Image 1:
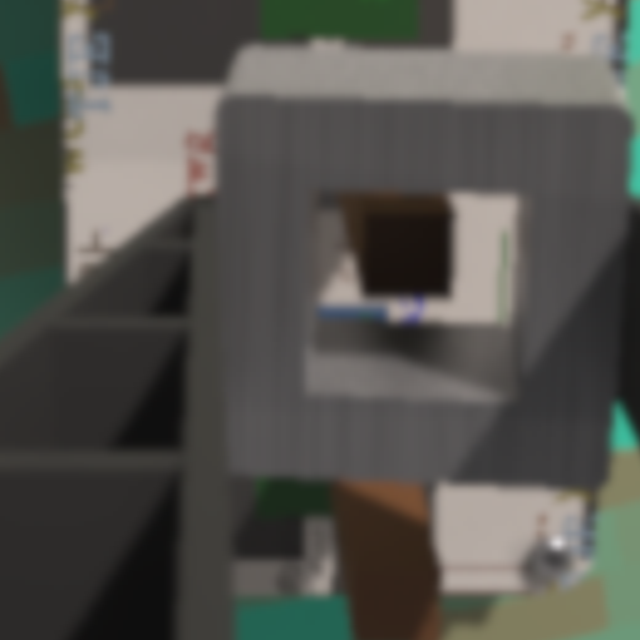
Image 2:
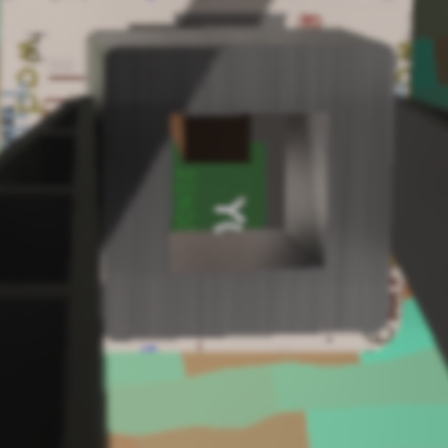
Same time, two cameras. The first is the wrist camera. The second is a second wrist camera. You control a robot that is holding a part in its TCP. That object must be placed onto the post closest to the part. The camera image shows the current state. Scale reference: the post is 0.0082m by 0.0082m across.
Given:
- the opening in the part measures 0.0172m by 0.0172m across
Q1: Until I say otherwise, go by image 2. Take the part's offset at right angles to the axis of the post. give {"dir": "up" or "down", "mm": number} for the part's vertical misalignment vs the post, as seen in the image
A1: {"dir": "down", "mm": 3.3}

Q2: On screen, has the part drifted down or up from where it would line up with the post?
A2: Down

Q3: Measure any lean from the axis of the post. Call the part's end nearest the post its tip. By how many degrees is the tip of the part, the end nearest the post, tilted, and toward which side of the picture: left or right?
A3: 6° to the left
